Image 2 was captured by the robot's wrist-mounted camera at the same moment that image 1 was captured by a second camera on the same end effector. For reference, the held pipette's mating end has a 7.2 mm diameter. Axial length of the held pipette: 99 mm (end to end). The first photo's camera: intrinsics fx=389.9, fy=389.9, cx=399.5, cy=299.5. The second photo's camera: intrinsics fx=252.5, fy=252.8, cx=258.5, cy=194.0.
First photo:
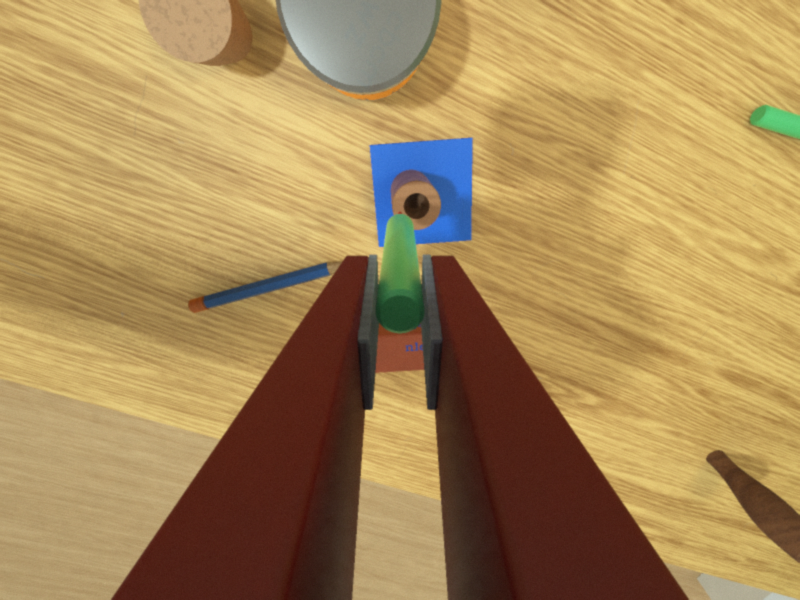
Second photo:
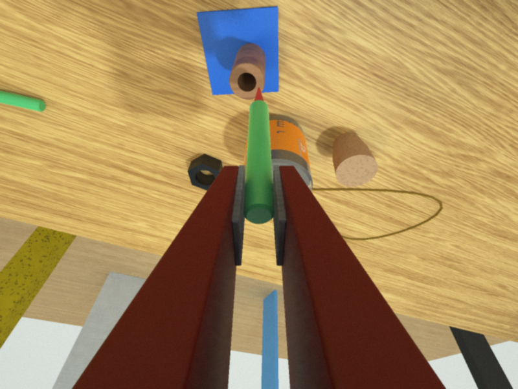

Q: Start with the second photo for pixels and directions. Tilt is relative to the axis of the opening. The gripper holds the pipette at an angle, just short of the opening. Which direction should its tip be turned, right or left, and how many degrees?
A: Right, 2 degrees
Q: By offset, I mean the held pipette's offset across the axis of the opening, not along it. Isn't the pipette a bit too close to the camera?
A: Yes
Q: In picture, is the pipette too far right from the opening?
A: Yes
